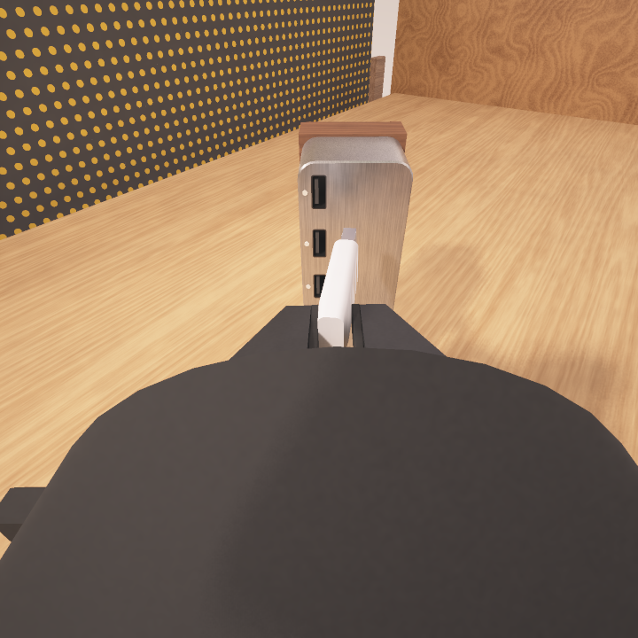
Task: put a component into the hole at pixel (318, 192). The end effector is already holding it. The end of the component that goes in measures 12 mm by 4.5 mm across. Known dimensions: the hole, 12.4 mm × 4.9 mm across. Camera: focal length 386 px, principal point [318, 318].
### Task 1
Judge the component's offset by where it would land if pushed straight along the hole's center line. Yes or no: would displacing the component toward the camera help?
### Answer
Yes
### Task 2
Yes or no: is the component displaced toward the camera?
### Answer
No
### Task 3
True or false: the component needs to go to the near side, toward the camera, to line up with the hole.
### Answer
True
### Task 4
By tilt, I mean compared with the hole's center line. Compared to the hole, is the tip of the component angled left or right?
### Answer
Right.
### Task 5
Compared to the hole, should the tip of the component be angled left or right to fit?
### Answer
Left.
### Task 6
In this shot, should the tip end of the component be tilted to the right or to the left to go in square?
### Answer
It should be tilted to the left.
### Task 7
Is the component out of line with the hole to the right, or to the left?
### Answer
right
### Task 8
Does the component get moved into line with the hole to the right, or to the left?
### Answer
left
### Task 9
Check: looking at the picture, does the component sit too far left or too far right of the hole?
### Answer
Too far right
